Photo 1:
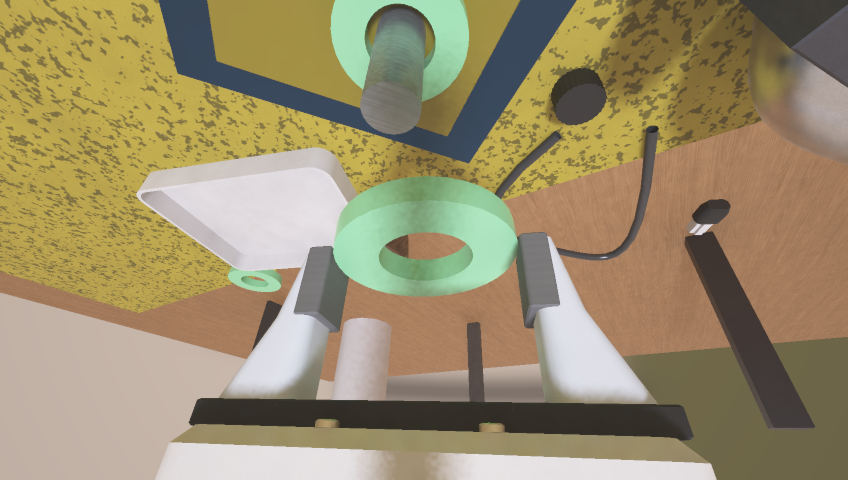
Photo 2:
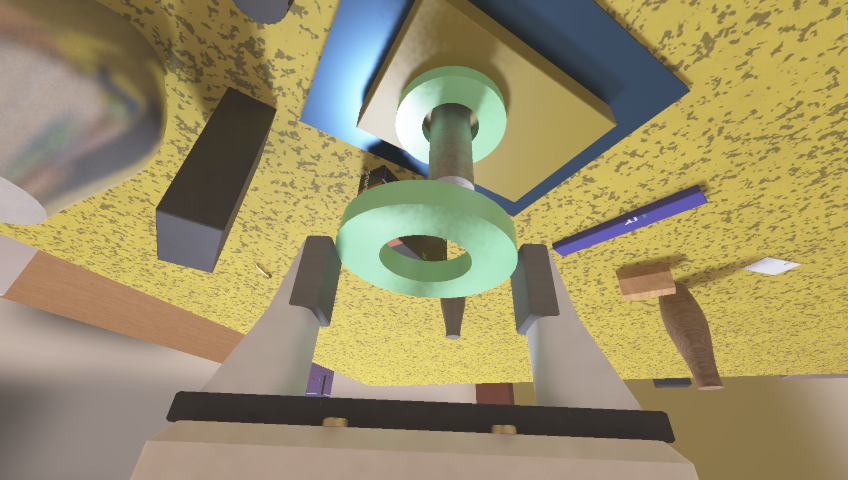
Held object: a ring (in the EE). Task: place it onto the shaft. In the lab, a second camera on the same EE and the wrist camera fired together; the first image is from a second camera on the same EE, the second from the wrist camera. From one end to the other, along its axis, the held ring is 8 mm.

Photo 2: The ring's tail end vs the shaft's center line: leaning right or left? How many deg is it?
Left, 3°

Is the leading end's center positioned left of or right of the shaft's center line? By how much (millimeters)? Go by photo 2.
Left, 8.6 mm

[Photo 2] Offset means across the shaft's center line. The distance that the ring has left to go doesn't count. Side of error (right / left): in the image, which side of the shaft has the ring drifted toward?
Left

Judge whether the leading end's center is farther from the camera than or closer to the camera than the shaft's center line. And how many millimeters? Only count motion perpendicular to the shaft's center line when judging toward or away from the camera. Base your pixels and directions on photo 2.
Closer, 21.5 mm

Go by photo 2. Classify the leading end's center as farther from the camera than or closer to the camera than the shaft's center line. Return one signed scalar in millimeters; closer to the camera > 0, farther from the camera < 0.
21.5
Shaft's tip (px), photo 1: [390, 109]
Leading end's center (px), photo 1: [425, 236]
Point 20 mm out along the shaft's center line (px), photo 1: [384, 150]
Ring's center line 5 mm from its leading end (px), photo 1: [425, 250]
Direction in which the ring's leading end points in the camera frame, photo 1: [-0.02, -0.83, 0.55]
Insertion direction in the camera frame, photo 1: [0.04, -0.84, 0.55]
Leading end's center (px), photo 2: [427, 239]
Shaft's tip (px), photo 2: [451, 192]
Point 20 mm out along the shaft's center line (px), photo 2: [451, 229]
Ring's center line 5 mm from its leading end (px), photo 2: [426, 252]
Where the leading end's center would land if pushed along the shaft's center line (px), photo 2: [430, 155]
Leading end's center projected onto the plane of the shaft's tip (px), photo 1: [428, 153]

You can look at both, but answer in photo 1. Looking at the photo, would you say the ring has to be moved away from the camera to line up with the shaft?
No

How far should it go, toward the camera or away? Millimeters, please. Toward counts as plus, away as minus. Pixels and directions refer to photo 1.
+17.6 mm
